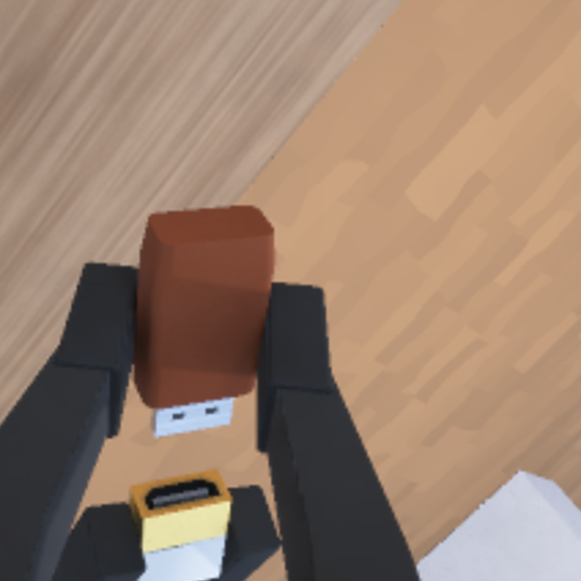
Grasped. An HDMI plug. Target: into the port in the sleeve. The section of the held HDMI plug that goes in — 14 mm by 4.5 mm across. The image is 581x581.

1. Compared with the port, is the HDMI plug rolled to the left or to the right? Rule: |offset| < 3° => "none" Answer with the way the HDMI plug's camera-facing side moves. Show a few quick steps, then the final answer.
Across its leading end, its midline runs from (151, 429) to (225, 416)
Matched to the port, that would run from (151, 429) to (225, 416)
So it's rolled about 0°
So: none
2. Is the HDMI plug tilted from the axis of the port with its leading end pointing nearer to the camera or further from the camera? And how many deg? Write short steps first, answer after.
If it were straight, the HDMI plug would be seen about 47° from end-on
It's seen about 47° from end-on
Its tail end leans 47 - 47 = 0°
So: 0°
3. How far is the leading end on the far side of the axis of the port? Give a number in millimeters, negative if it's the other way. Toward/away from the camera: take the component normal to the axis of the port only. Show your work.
Leading end at (188, 422), port at (181, 493)
Gap along the axis ≈ 20.7 mm
Pushed straight in, it lands at (180, 501)
Its miss has a component of 8.8 px nearer to the camera
Scale that way ≈ 3.86 px/mm
Offset = 8.8 / 3.86 = 2.3 mm
So: -2.3
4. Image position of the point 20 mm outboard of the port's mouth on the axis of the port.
(189, 417)
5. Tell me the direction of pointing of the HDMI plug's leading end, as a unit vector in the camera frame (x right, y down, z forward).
[-0.11, 0.79, 0.60]
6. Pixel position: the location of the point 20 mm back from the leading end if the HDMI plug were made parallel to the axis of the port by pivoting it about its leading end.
(198, 333)
